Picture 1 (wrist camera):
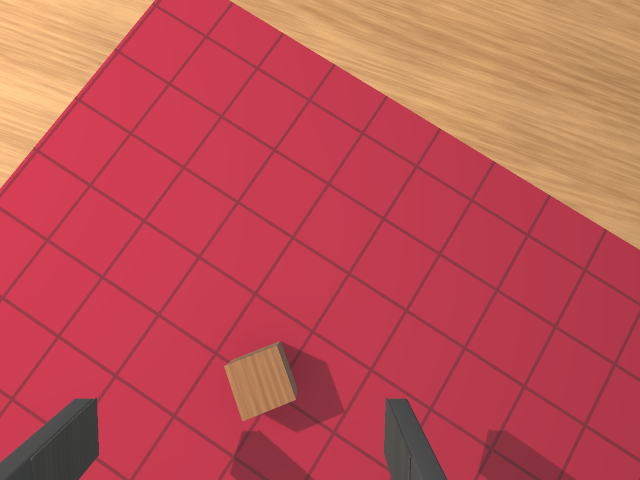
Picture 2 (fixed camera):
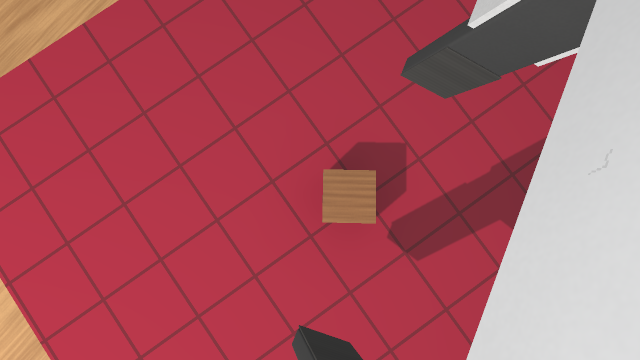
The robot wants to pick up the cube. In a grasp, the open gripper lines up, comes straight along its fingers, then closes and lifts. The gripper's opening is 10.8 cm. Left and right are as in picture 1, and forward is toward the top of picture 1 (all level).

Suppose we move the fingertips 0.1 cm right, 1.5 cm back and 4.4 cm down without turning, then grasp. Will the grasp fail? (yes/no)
yes

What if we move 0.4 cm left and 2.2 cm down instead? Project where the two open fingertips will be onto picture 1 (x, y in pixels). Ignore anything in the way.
[116, 411] and [366, 411]

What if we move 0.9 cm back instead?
[96, 452] and [385, 451]

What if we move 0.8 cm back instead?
[96, 449] and [385, 448]

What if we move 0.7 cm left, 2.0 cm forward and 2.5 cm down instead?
[115, 362] and [358, 362]

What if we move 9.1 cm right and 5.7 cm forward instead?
[339, 273] and [599, 276]
